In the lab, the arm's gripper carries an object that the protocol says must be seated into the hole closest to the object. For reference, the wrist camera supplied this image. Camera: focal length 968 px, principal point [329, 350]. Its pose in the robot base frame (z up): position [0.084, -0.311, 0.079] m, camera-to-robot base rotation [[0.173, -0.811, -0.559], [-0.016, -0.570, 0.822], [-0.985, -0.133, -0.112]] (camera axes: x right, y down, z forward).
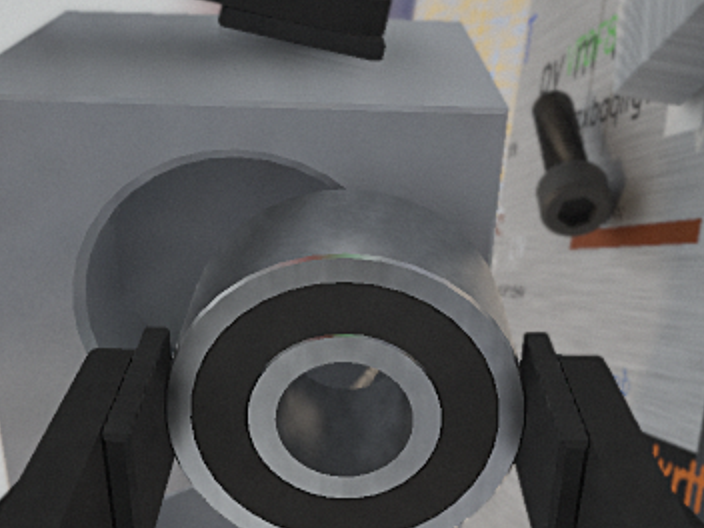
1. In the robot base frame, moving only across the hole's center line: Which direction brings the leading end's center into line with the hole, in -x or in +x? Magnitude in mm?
0 mm

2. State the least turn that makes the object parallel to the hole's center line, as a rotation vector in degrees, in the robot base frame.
[0, 0, 1]

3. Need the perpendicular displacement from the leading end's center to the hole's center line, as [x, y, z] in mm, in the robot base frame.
[0.0, 0.7, 11.8]

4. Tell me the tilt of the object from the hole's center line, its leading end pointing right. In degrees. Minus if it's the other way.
+0.4

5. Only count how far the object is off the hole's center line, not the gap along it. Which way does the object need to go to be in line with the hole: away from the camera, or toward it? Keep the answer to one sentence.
It needs to go toward the camera.

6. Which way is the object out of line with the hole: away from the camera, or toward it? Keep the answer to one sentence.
It is out of line away from the camera.

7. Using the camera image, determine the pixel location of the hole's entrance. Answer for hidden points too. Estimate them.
[240, 313]

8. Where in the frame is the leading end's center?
[346, 338]

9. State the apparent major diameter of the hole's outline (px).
316 px

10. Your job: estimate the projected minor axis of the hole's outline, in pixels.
279 px

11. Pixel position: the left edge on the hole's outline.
[82, 294]

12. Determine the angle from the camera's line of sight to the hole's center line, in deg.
27.1°

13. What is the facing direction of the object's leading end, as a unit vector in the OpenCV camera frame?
[0.03, -0.49, 0.87]

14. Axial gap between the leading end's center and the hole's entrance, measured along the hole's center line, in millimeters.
2 mm

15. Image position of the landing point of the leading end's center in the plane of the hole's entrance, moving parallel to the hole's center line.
[346, 331]

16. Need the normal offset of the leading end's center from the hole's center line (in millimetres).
12 mm

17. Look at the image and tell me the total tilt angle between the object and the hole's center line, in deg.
1.2°
